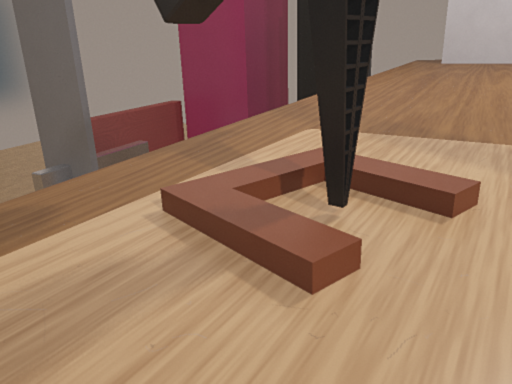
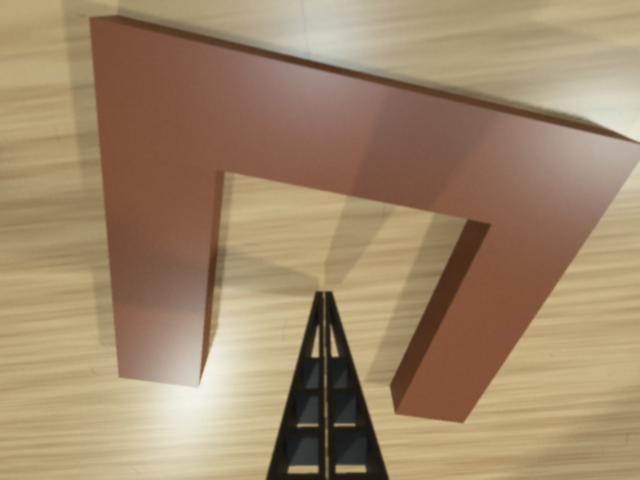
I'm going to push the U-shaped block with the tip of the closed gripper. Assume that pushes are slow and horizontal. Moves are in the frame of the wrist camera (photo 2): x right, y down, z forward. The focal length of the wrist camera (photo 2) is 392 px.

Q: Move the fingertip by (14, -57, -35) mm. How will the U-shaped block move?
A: It slides along with almost no turn.

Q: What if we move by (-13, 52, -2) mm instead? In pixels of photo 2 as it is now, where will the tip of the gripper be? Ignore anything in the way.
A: (285, 457)

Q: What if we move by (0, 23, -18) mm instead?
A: (324, 391)

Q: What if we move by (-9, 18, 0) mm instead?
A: (296, 355)
